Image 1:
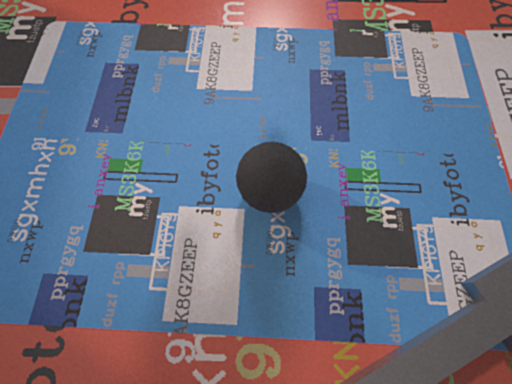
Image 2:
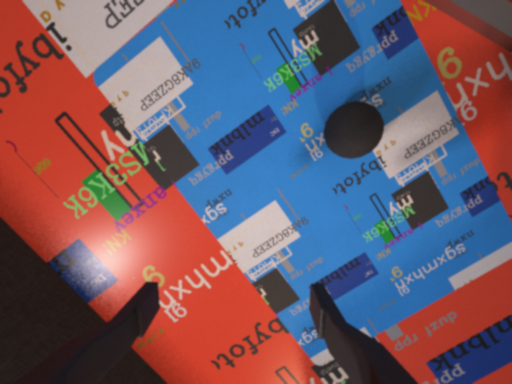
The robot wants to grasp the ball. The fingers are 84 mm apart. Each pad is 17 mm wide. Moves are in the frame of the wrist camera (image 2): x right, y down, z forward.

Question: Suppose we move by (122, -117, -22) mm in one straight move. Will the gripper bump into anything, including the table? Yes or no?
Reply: No

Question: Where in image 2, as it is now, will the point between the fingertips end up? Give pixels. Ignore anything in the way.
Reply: (493, 65)
